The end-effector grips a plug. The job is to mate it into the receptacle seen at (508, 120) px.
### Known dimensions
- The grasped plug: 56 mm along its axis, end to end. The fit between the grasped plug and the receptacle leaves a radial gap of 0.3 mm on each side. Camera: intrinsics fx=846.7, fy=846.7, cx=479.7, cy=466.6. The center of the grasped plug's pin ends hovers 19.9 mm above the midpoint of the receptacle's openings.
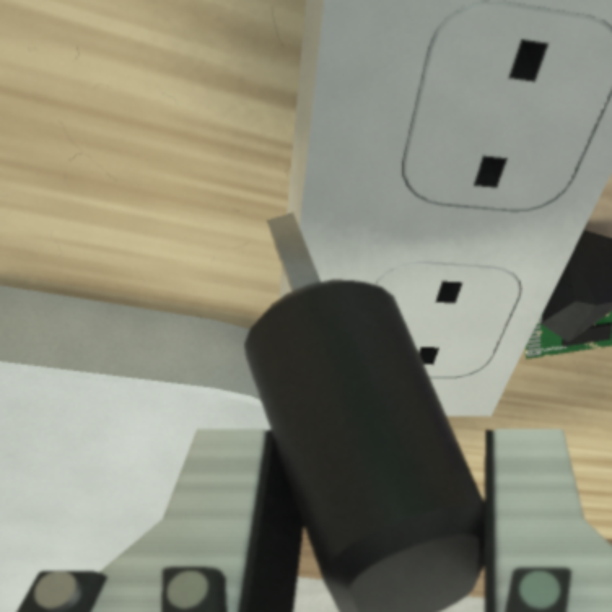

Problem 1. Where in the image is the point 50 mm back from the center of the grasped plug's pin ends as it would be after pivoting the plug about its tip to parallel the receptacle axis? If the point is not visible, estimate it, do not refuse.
(313, 562)

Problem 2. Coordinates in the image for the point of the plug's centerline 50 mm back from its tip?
(404, 551)

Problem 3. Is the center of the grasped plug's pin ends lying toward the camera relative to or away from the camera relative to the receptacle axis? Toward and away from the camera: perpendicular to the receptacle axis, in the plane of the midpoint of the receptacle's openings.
away

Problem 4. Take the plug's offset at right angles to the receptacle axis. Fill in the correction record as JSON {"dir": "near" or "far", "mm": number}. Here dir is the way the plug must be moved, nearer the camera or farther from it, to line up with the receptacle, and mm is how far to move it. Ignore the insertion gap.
{"dir": "near", "mm": 7.3}

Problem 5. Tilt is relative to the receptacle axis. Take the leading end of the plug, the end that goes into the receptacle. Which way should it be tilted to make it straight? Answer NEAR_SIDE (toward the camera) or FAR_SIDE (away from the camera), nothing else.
FAR_SIDE

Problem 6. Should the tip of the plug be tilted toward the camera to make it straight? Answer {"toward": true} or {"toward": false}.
{"toward": false}

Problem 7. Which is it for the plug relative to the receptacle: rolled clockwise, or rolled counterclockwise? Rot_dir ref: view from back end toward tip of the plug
counterclockwise

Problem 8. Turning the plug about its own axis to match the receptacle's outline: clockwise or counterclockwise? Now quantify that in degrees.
clockwise, 15°

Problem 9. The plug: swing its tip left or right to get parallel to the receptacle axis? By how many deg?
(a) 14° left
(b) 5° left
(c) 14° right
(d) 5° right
c

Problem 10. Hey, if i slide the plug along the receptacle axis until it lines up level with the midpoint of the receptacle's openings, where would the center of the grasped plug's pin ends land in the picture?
(290, 184)

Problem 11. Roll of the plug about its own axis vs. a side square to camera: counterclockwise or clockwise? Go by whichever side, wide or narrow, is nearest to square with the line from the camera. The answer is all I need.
clockwise

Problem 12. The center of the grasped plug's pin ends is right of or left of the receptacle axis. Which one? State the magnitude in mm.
left, 37.8 mm

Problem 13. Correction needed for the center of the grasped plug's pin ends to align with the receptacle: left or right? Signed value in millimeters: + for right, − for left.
37.8
